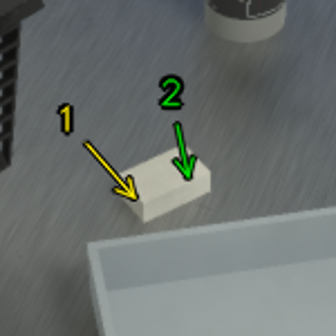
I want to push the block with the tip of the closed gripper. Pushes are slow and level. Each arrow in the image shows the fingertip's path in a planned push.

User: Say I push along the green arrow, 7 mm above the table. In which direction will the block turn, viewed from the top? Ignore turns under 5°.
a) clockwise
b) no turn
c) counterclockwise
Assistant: a

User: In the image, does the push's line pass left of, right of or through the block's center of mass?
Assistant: Right of it

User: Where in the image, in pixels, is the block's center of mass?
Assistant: (164, 183)

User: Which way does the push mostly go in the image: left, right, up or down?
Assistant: down
